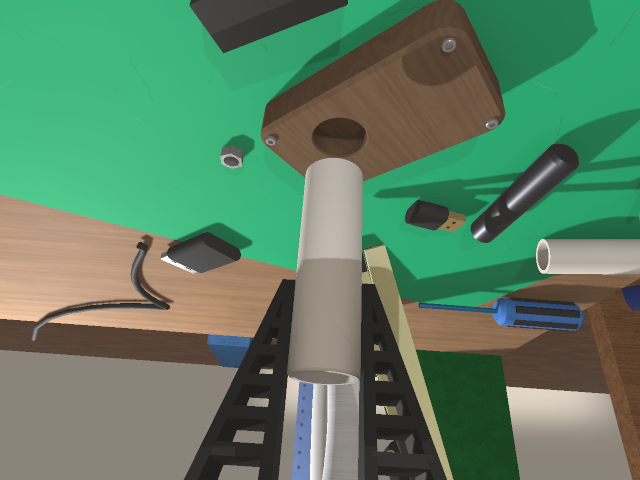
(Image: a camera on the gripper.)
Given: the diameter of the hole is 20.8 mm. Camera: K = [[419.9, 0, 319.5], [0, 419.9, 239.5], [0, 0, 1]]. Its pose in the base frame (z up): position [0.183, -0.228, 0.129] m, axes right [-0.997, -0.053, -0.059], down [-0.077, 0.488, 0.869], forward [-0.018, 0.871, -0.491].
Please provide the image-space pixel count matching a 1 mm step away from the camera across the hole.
1.8
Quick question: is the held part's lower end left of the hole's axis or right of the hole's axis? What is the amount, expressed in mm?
left, 1.4 mm
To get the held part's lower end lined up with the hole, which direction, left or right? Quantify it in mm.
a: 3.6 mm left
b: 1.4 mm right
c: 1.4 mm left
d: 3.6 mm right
b
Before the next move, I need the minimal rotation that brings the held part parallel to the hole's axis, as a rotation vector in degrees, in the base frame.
[0, 0, 0]
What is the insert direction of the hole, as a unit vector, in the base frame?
[0.00, 0.00, -1.00]
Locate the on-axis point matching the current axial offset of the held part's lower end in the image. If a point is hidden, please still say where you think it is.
[337, 182]
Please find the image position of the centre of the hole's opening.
[339, 138]
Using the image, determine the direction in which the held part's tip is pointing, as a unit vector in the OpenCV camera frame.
[0.06, -0.87, 0.49]
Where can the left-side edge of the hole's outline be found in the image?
[313, 137]
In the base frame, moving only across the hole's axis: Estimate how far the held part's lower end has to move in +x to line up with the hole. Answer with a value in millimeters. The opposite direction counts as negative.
-1.6
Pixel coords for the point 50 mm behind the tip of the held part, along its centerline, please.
[327, 311]
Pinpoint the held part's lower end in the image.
[334, 176]
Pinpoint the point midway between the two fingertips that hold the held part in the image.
[328, 285]
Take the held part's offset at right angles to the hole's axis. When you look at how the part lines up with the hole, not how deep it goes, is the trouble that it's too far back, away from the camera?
No
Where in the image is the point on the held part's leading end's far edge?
[333, 193]
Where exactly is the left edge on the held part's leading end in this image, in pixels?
[305, 175]
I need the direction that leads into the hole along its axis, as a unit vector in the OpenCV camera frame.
[0.06, -0.87, 0.49]
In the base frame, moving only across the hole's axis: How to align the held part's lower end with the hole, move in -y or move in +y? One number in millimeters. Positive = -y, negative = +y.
-3.3
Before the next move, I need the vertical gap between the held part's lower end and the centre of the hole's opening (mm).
21.2 mm
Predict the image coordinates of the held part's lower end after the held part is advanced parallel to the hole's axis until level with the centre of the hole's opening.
[336, 132]
